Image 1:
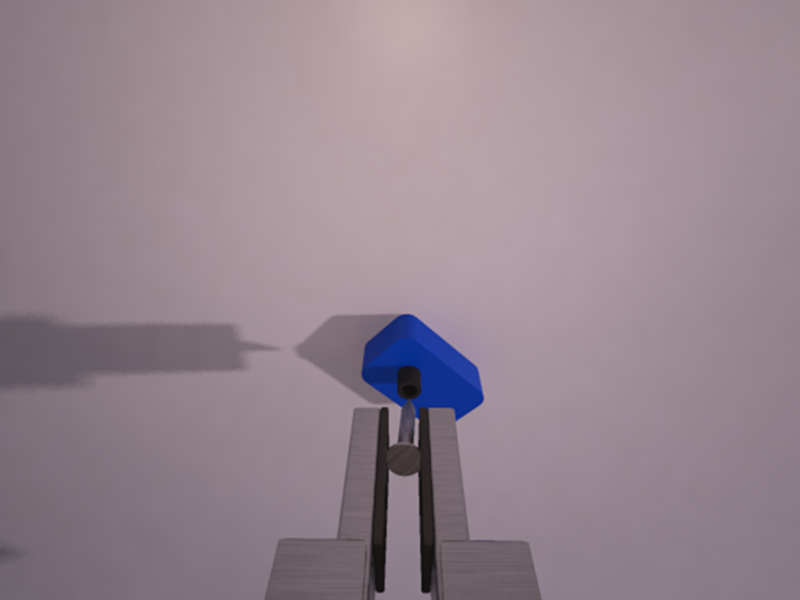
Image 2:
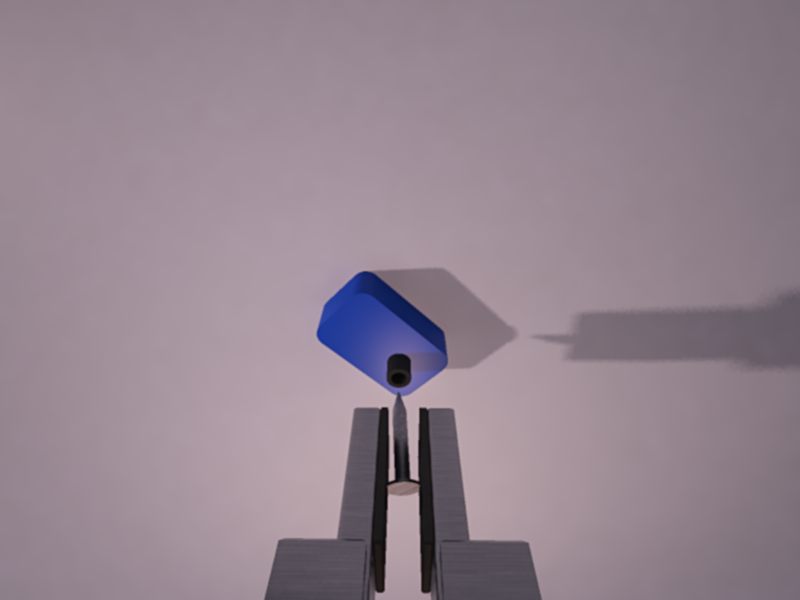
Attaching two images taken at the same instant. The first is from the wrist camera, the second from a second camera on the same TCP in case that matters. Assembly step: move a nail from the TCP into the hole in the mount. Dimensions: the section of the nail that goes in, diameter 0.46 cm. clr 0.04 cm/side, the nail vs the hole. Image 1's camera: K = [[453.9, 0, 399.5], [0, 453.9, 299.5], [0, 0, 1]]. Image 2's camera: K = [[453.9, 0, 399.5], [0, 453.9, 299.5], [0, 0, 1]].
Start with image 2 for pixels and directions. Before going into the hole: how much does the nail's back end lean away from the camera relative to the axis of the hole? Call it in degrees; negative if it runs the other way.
14
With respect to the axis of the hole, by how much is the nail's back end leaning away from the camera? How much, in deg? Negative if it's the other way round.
14
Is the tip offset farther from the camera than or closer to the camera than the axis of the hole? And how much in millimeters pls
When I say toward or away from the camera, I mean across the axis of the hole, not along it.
1 mm farther
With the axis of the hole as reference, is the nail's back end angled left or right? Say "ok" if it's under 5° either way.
ok
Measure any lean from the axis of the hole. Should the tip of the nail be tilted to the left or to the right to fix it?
The tip should be tilted to the right.
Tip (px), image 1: (409, 399)
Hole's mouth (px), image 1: (409, 390)
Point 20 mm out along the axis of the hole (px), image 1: (409, 436)
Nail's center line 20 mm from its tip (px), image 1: (406, 435)
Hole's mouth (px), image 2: (398, 378)
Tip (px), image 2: (398, 392)
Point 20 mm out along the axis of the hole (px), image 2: (397, 423)
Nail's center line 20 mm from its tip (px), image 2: (401, 450)
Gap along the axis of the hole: 5 mm
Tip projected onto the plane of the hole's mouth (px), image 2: (398, 381)
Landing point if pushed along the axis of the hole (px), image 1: (409, 388)
